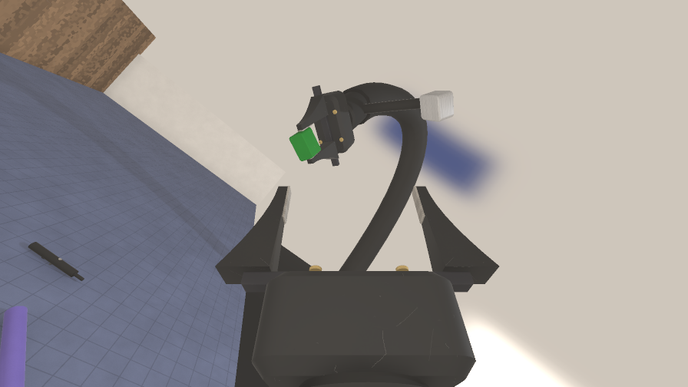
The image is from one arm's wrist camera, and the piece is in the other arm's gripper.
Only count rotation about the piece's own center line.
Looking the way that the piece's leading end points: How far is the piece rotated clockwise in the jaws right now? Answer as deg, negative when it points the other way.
12
